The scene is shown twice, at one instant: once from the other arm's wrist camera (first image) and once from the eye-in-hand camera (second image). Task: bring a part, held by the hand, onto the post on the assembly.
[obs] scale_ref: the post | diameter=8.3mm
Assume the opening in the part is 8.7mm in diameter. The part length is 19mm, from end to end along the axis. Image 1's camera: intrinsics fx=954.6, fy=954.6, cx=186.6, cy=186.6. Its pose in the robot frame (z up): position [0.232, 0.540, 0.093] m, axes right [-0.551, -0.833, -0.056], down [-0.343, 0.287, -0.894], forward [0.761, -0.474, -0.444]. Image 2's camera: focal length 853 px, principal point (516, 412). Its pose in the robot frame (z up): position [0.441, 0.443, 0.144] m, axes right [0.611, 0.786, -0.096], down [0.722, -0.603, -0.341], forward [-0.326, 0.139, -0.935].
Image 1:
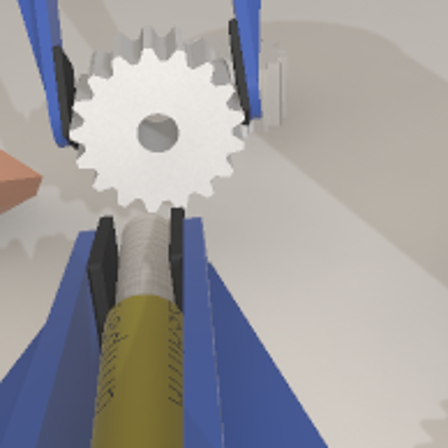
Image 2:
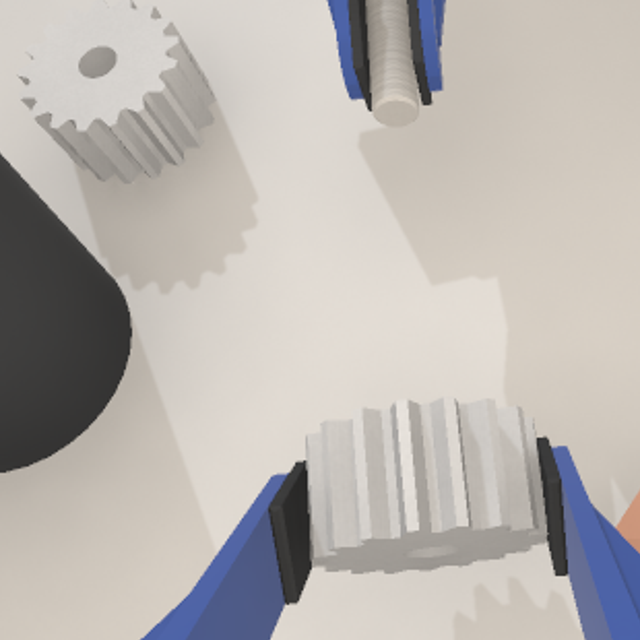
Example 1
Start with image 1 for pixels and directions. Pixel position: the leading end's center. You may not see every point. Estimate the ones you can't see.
(157, 133)

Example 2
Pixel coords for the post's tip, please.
(149, 237)

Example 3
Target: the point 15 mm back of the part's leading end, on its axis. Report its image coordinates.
(156, 109)

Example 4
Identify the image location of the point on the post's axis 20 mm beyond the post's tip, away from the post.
(150, 183)

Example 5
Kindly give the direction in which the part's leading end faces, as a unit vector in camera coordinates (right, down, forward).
[0.04, 0.40, -0.91]

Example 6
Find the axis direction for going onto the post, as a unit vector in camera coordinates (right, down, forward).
[0.02, 0.41, -0.91]

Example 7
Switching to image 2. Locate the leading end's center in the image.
(421, 436)

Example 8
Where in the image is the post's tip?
(396, 114)

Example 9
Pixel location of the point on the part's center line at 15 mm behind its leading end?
(430, 528)

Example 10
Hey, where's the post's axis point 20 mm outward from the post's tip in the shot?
(403, 213)

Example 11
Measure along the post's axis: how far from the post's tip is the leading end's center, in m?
0.0578 m

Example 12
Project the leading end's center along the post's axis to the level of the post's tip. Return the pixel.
(399, 133)

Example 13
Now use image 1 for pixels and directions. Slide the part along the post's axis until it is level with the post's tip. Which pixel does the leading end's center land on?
(155, 268)

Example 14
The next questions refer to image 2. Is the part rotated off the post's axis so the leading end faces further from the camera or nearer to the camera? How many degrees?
0°

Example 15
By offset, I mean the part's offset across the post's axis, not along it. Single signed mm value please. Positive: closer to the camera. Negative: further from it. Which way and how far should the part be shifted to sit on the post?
5.4

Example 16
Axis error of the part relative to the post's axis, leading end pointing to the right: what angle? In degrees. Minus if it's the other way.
-1
